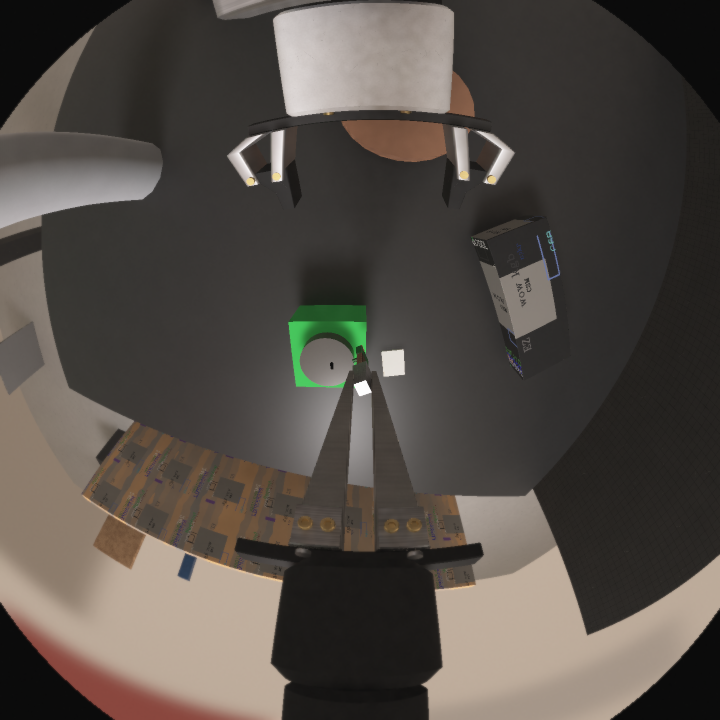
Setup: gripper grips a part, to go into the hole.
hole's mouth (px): (331, 365)
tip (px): (362, 348)
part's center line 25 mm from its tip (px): (362, 363)
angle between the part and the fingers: 1°
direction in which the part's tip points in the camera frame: [-0.01, -0.49, 0.87]
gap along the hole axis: 1.2 mm
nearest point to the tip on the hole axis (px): (331, 366)
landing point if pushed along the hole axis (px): (362, 348)
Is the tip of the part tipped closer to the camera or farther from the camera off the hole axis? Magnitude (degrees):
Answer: 0°
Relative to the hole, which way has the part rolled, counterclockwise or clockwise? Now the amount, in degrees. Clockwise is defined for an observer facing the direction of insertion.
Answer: Hard to tell from this view: probably between 6° clockwise and 27° counterclockwise. A closer look or another angle would help.
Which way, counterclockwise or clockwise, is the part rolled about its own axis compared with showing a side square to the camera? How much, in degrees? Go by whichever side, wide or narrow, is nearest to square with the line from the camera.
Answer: Can't tell exactly from this view: somewhere between 2° counterclockwise and 35° counterclockwise. A closer look or another angle would help.
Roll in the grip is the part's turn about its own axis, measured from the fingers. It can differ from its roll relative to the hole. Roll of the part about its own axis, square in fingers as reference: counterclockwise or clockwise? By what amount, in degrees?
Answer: Hard to tell from this view: probably between 15° counterclockwise and 48° counterclockwise. A closer look or another angle would help.
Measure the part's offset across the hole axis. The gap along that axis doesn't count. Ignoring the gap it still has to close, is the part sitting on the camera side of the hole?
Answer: Yes
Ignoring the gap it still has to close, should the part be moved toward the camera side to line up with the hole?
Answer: No
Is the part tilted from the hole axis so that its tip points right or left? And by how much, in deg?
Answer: 1° left
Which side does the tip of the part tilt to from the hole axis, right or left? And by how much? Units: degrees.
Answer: 1° left
